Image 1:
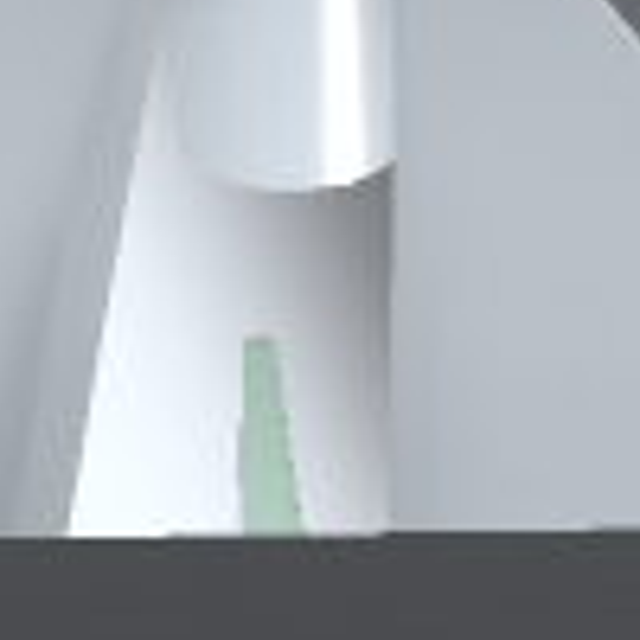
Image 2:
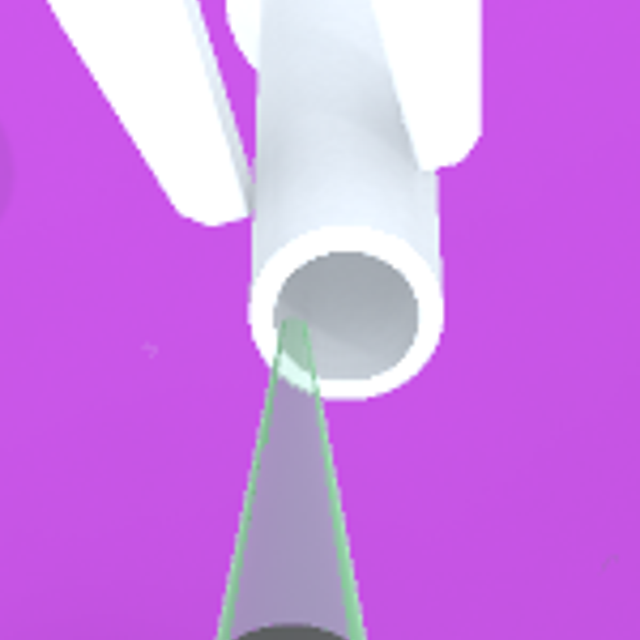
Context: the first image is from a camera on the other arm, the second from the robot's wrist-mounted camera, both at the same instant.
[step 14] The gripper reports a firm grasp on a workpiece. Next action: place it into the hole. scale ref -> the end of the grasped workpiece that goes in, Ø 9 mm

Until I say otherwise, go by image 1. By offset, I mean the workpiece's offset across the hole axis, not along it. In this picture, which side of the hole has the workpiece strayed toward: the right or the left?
It has strayed toward the left.
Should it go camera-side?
No.
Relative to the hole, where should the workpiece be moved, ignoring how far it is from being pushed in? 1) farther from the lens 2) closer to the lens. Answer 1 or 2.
1
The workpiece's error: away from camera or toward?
Toward the camera.
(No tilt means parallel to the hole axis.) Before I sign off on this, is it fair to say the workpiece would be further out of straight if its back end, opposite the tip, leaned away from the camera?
No
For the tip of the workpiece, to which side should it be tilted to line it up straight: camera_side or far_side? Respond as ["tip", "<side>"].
["tip", "camera_side"]
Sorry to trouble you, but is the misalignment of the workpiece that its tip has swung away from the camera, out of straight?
Yes
